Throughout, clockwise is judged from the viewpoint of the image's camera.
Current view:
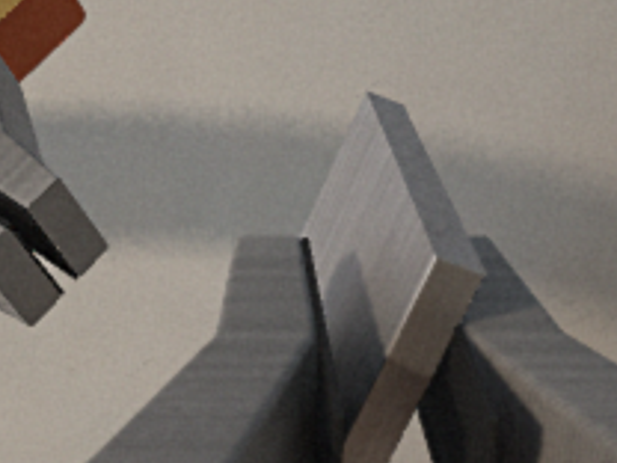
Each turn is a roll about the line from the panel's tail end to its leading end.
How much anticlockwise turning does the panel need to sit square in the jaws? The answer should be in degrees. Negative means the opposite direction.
21

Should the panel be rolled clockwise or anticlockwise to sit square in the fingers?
Anticlockwise
